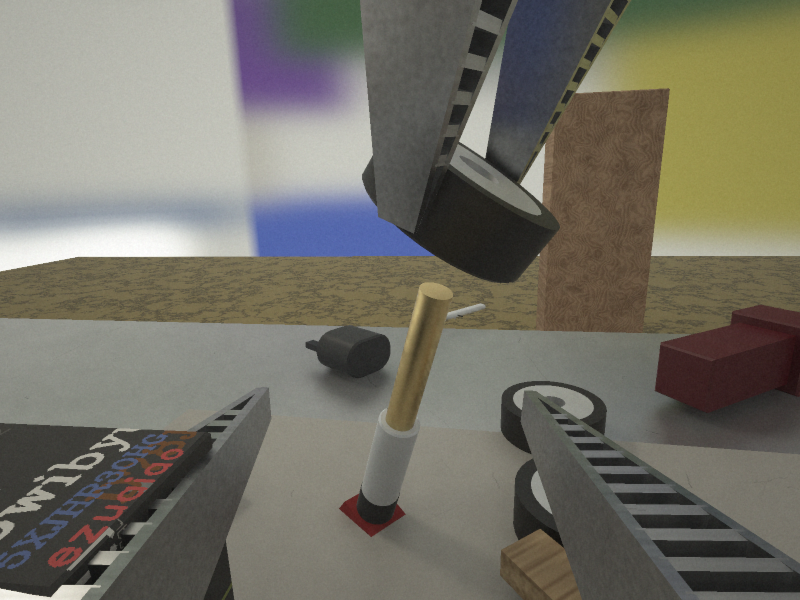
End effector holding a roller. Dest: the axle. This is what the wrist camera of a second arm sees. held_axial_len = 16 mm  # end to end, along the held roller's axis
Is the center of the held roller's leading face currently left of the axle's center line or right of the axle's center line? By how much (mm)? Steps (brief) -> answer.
Leading end at [441, 224], axle at [436, 290]
Gap along the axis ≈ 17.1 mm
Pushed straight on, it lands at [425, 284]
Its miss has a component of 11.7 px left
Scale that way ≈ 3.82 px/mm
Offset = 11.7 / 3.82 = 3.1 mm
Answer: 3.1 mm left

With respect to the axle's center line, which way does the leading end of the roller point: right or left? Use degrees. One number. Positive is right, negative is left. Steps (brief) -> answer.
Leading end at [441, 224]
10 mm back along its center line: [465, 190]
If it were straight, that would be at [452, 184]
The difference has a component of 13.9 px right
At about 4.25 px/mm, that's 13.9 / 4.25 = 3.3 mm
Its tail end leans asin(3.3 / 10) = 19° that way, so its leading end points left
Answer: -19

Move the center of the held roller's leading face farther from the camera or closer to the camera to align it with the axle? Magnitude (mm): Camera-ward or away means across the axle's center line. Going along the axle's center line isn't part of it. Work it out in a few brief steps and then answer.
Leading end at [441, 224], axle at [436, 290]
Gap along the axis ≈ 17.1 mm
Pushed straight on, it lands at [425, 284]
Its miss has a component of 3.1 px farther from the camera
Scale that way ≈ 1.68 px/mm
Offset = 3.1 / 1.68 = 1.8 mm
Answer: 1.8 mm closer

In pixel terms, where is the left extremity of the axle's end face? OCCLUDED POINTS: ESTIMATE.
[419, 286]

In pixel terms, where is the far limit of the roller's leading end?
[448, 202]

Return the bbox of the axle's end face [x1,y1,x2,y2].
[419, 282, 453, 299]

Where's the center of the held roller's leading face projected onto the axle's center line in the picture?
[453, 229]
